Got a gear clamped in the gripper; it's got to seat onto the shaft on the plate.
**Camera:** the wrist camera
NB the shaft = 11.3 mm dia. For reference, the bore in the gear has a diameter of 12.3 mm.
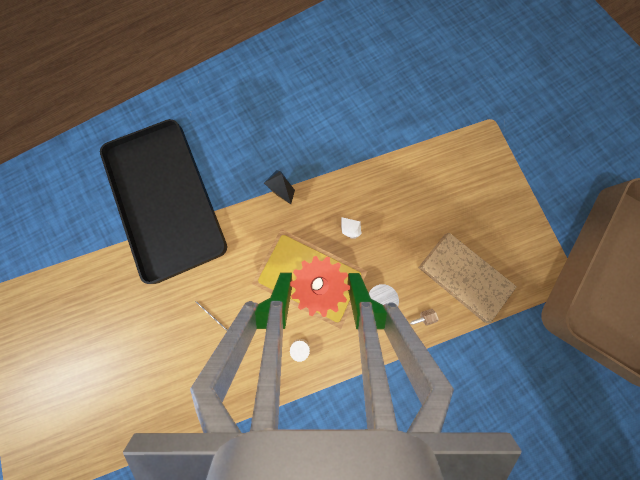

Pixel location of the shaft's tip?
(316, 283)
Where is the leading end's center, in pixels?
(320, 286)
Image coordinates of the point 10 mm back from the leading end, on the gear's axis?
(320, 285)
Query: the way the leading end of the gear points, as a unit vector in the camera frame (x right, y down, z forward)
[0.04, 0.20, 0.98]
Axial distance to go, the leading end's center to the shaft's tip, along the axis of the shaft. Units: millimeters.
Hard to tell when looking along the axis: probably 0 to 9 mm. A look from the side would settle it.
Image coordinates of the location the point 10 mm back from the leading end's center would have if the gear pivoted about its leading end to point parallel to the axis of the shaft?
(320, 286)
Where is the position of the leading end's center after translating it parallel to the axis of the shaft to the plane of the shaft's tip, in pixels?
(320, 286)
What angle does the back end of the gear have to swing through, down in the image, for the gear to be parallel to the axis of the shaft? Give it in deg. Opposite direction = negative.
2
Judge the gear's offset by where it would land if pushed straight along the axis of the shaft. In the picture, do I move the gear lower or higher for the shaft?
Move it higher in the picture.
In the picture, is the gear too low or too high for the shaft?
It's too low in the picture.
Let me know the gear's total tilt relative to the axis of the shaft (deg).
3
